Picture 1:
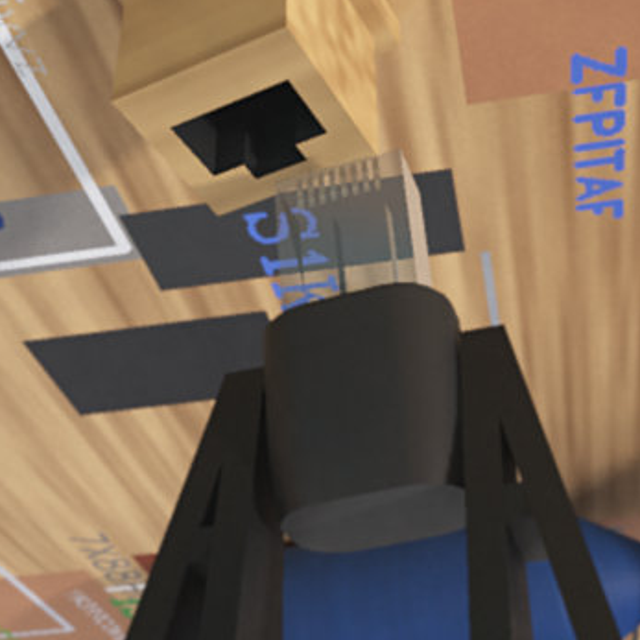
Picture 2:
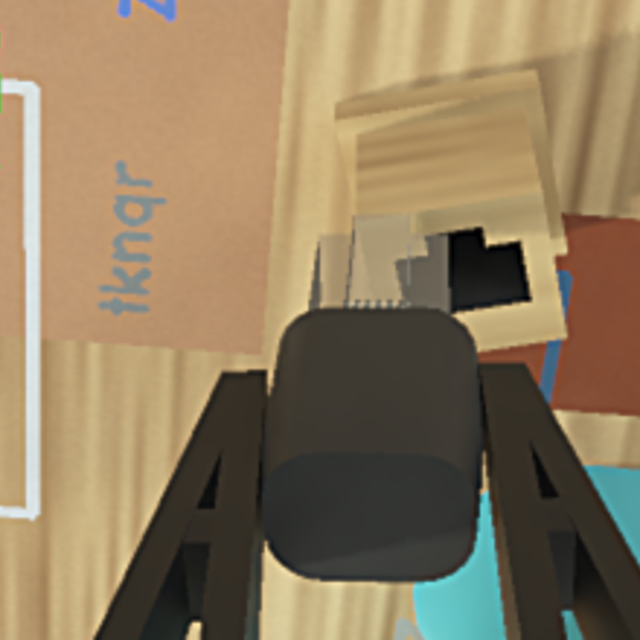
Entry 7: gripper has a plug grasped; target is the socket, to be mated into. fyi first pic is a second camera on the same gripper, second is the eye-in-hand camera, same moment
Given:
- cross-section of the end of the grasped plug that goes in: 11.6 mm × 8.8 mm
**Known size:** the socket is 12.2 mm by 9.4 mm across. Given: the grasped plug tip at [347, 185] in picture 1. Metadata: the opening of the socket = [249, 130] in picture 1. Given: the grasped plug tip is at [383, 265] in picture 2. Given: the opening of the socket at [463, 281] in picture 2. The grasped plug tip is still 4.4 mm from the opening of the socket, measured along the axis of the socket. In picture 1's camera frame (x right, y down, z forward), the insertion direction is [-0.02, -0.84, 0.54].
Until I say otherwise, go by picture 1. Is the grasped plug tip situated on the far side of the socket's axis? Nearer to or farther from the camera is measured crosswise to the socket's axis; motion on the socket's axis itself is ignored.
Yes
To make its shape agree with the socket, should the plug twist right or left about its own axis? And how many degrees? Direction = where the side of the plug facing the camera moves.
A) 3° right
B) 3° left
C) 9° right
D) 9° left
D
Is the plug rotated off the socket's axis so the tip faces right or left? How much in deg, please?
Left, 4°
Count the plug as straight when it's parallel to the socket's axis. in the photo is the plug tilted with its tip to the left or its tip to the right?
left
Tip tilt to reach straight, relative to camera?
3° away from the camera.
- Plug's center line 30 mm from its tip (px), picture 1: [378, 492]
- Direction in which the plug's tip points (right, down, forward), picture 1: [-0.09, -0.87, 0.48]
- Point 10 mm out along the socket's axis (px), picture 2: [471, 350]
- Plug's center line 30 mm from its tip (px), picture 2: [370, 495]
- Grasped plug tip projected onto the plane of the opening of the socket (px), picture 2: [383, 237]
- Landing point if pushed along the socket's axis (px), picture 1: [346, 149]
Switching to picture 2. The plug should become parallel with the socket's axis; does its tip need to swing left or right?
Left
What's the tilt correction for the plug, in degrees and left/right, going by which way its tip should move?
2° left
